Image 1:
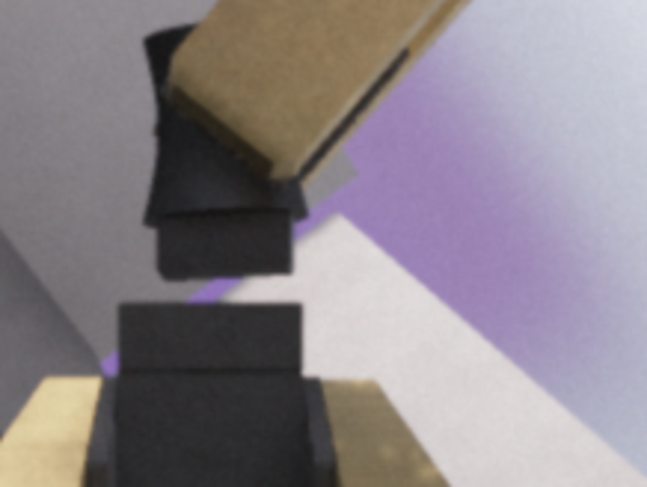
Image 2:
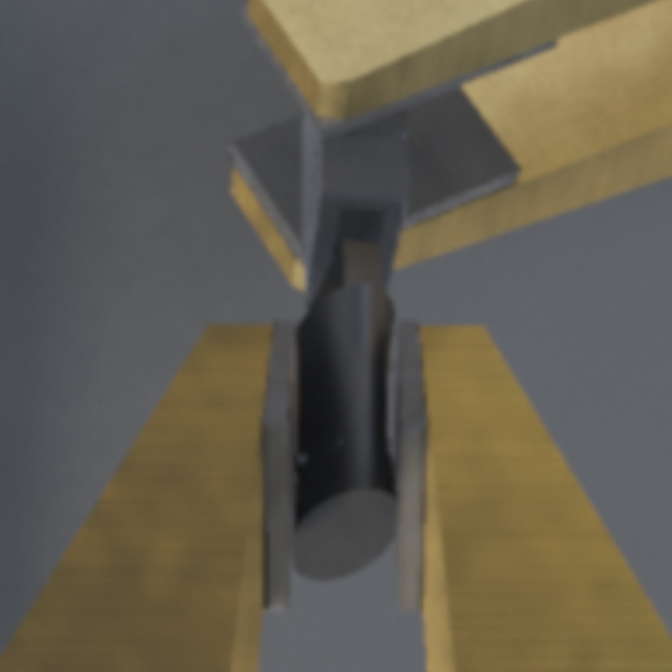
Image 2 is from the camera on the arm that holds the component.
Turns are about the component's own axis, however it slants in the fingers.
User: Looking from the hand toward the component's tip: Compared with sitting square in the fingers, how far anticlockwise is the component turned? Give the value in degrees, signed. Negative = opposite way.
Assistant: -16.1

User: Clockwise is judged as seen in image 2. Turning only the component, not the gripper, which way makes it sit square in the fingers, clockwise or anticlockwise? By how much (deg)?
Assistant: 16.1° anticlockwise

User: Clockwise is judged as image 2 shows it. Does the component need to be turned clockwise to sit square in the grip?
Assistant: No
